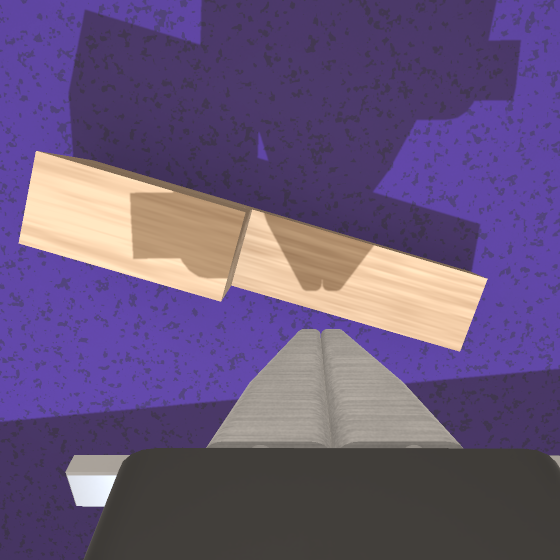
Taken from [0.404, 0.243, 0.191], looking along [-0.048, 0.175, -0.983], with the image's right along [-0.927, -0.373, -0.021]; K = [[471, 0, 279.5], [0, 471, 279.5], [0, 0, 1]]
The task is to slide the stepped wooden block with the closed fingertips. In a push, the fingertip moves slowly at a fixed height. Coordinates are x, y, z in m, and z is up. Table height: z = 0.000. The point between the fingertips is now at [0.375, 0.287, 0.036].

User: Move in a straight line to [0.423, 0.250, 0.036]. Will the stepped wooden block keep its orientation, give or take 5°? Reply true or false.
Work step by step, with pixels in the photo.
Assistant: The push goes from [320, 345] to [227, 191].
In the photo, it goes mostly up.
The center of mass is at [223, 243]. Projected to the push's height, it's at [215, 249].
The push's line passes right of the center of mass.
Pushing up, right of the center of mass, turns it counterclockwise.
Answer: false
